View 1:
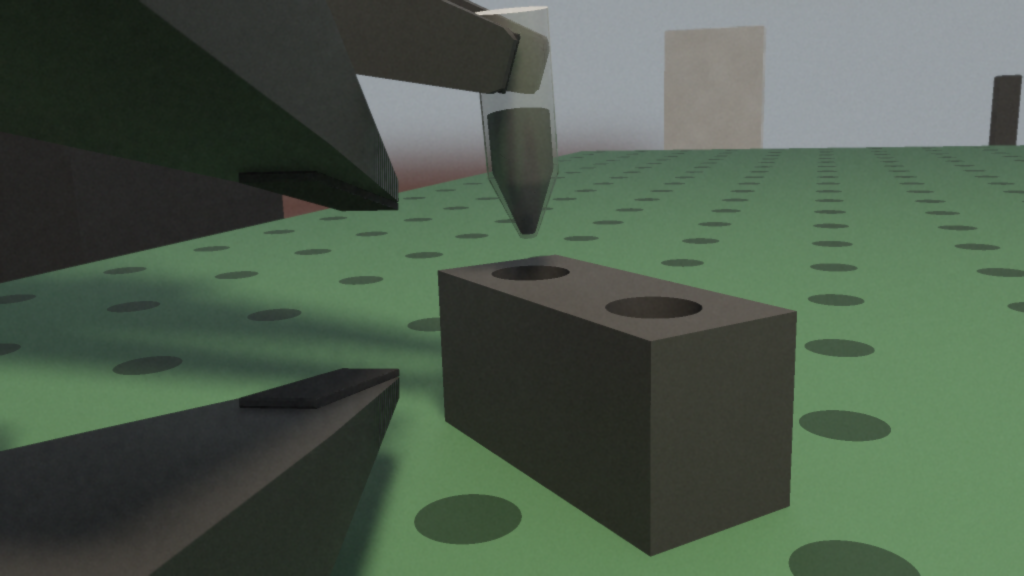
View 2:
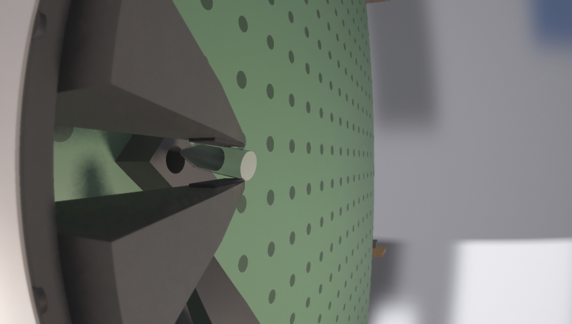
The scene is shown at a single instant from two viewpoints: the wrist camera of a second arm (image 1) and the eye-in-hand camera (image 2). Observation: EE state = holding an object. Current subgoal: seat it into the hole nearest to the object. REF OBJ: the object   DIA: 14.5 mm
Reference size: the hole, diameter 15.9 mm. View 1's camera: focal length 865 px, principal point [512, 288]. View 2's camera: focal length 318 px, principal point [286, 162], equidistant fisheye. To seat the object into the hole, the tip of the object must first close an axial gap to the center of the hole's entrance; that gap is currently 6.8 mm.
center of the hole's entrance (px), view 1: [530, 272]
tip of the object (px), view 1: [528, 236]
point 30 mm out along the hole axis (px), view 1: [526, 121]
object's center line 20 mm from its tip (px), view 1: [520, 139]
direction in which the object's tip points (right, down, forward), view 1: [0.09, 0.93, 0.36]
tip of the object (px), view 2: [182, 151]
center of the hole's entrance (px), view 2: [175, 159]
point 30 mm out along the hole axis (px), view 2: [216, 159]
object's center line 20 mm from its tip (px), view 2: [209, 157]
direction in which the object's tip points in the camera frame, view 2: [-0.89, -0.17, 0.41]
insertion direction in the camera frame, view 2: [-0.91, 0.00, 0.42]
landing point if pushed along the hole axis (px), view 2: [173, 152]
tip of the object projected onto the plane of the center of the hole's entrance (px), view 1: [529, 268]

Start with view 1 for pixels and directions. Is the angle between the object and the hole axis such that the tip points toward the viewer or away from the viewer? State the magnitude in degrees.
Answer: 9.4° away

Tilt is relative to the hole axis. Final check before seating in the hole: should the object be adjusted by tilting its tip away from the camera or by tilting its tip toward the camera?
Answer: It should be adjusted by tilting its tip 9.4° toward the camera.

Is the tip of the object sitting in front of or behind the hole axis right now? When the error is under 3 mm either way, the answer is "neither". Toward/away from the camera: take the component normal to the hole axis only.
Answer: behind

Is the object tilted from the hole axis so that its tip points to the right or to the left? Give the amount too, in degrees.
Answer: 3.0° right

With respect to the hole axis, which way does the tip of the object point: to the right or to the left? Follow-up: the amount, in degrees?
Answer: 3.0° right

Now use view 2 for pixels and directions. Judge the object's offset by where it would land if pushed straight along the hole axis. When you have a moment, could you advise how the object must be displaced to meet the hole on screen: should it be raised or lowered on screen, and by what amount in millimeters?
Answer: Lowered, 4.3 mm

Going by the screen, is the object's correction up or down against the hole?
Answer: The correction is down on the screen.
